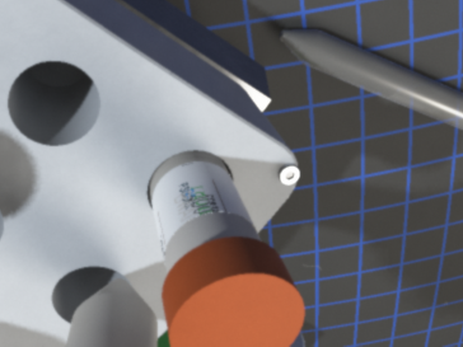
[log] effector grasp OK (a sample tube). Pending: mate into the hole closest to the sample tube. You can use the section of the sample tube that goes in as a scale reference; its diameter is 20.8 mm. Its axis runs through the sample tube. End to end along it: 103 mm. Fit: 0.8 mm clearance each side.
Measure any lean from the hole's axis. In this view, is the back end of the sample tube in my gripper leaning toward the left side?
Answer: Yes
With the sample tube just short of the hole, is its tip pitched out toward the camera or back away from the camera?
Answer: Back away from the camera
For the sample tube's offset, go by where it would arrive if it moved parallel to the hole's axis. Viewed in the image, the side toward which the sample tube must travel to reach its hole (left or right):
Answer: Left
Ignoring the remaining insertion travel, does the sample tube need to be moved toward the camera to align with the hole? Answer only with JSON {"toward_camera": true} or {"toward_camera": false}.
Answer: {"toward_camera": false}
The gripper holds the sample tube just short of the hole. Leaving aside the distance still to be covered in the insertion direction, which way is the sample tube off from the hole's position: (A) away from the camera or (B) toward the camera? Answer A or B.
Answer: B
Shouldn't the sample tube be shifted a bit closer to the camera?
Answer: No
